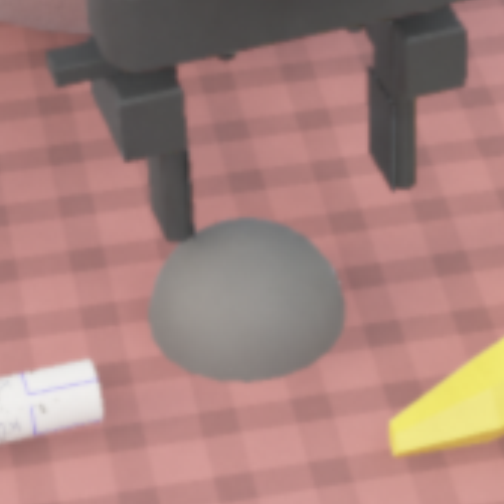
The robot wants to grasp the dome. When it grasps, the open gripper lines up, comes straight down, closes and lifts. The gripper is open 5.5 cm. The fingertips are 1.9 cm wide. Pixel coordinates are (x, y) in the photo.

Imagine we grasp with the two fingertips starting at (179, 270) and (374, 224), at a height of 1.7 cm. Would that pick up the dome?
No
